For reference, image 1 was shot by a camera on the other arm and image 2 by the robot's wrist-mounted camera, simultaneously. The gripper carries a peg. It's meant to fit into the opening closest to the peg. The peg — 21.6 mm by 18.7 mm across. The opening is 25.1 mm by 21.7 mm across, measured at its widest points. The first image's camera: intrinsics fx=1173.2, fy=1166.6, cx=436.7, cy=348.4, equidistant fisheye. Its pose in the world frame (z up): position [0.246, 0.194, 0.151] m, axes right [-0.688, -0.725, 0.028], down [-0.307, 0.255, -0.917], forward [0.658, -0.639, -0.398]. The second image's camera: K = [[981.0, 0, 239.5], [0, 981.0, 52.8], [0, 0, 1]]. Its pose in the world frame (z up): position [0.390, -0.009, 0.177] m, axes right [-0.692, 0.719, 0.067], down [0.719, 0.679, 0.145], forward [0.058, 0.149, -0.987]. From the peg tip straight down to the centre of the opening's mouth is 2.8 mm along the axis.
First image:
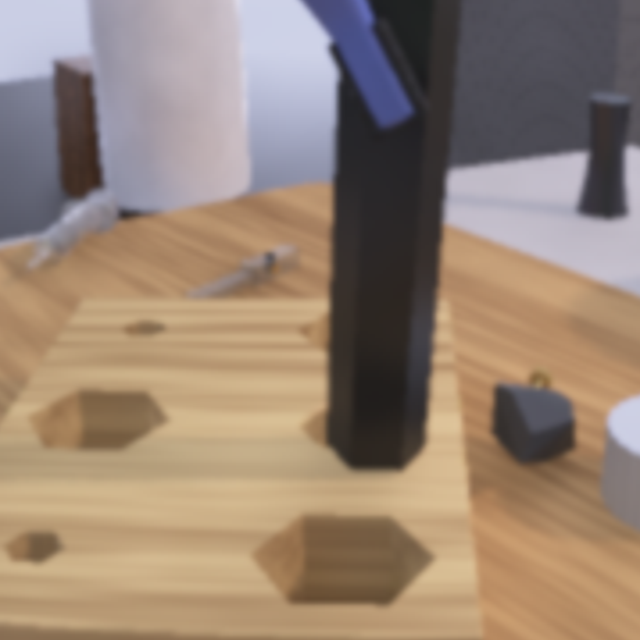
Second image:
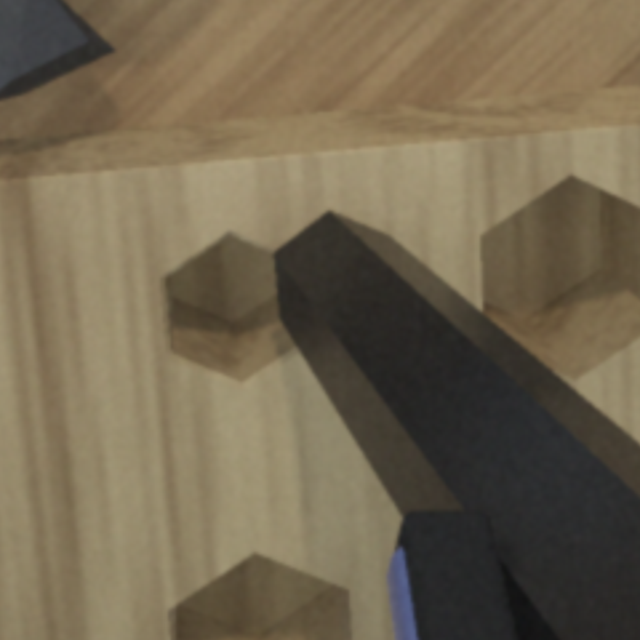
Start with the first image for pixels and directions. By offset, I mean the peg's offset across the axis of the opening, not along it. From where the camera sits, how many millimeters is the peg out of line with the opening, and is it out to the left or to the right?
5.0 mm, to the right
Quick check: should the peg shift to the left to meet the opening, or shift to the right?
It should shift to the left.
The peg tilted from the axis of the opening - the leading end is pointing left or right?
Left
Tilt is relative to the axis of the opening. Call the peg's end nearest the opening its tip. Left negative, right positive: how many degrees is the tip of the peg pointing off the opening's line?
-2°
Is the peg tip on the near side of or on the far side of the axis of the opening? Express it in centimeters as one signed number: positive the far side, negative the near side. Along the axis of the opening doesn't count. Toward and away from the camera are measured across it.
-1.58
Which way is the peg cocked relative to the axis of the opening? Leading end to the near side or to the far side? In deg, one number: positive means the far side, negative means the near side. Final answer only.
7
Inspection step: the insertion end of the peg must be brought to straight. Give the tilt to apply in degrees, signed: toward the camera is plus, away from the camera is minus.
7°
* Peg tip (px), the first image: (375, 445)
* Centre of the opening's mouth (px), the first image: (353, 423)
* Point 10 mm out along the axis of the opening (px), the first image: (353, 384)
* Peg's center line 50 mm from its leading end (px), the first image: (387, 234)
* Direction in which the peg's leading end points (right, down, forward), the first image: [-0.07, 0.86, 0.50]
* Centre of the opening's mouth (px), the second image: (236, 311)
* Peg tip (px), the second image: (334, 276)
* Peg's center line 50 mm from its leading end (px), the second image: (465, 426)
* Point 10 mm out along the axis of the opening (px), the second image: (240, 338)
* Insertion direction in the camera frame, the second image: [-0.07, -0.14, 0.99]
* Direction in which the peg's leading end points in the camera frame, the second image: [-0.18, -0.10, 0.98]
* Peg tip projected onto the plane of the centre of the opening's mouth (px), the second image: (331, 270)
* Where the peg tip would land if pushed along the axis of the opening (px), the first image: (375, 456)
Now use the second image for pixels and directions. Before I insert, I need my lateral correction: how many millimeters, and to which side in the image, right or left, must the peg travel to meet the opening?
16.4 mm, left
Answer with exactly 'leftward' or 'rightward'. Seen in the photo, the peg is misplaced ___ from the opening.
rightward
